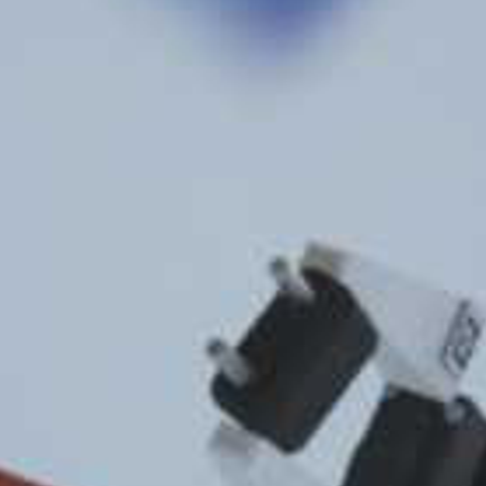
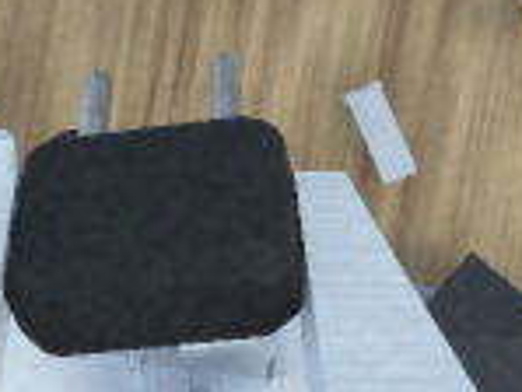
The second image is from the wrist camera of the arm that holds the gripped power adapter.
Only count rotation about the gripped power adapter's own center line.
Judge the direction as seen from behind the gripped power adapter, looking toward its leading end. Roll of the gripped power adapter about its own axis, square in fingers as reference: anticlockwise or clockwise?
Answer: Anticlockwise
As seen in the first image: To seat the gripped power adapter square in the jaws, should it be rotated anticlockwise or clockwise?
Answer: Anticlockwise
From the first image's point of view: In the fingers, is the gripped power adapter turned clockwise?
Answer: Yes
